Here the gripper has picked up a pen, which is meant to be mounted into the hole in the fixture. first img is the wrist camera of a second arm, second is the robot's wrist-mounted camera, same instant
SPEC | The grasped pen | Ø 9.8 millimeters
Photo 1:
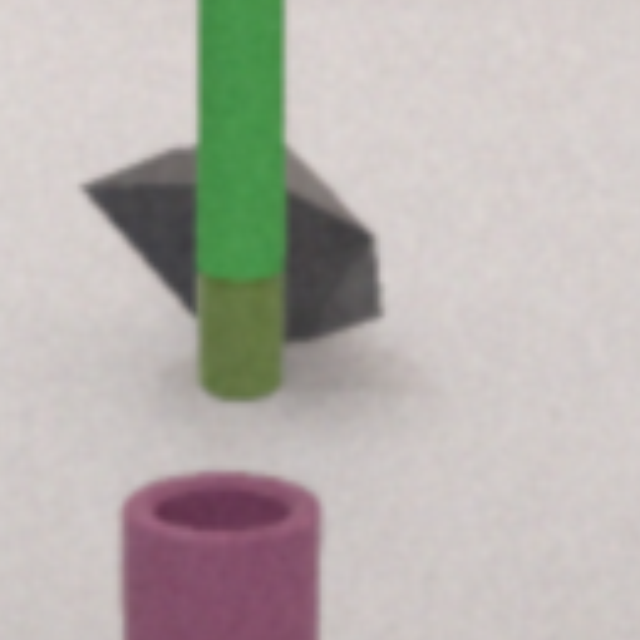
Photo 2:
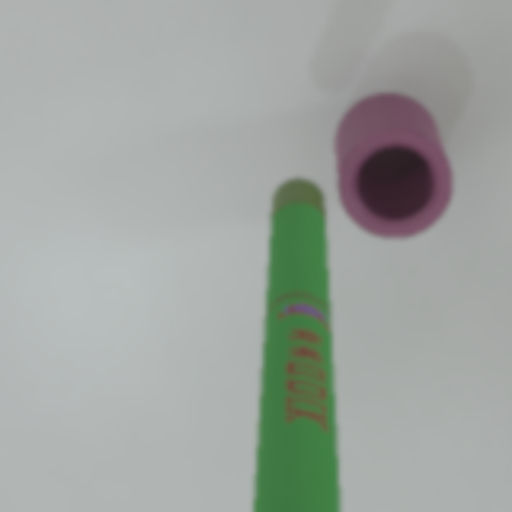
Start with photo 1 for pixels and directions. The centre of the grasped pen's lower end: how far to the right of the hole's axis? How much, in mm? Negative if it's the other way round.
2.1
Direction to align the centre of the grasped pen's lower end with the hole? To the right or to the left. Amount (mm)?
2.1 mm left
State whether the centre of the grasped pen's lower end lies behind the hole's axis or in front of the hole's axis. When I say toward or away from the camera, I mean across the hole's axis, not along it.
behind
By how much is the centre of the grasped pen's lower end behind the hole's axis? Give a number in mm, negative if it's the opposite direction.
18.2
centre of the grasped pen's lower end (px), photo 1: [240, 391]
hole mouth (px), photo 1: [221, 503]
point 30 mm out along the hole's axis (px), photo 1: [222, 232]
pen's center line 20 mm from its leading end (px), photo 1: [241, 222]
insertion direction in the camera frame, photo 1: [-0.01, 0.97, 0.23]
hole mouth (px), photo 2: [395, 185]
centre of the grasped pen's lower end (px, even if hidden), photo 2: [298, 201]
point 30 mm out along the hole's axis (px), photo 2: [407, 241]
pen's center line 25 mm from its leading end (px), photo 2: [298, 250]
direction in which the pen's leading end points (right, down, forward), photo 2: [0.00, -0.28, 0.96]
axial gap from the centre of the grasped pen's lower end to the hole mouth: 6.9 mm
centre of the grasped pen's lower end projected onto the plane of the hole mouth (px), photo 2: [298, 189]
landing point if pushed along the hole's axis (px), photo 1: [240, 449]
